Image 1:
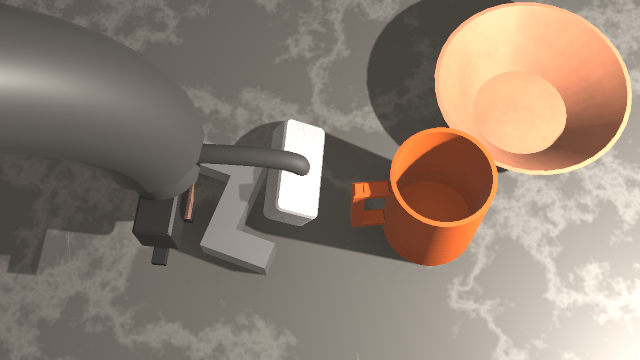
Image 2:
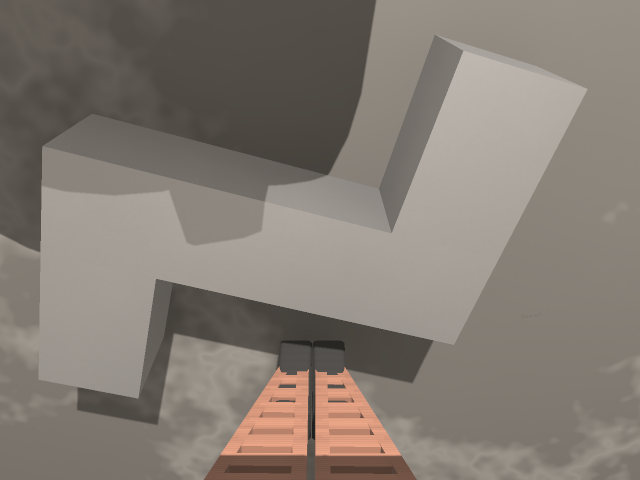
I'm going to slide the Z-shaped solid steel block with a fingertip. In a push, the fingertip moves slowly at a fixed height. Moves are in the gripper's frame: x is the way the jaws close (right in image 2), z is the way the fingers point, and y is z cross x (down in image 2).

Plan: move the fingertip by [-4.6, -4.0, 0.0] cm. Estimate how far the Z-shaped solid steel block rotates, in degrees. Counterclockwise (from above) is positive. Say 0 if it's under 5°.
-24

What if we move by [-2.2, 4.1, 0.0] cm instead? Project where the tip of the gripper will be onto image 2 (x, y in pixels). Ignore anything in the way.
[239, 457]

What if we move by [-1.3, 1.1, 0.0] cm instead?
[265, 384]
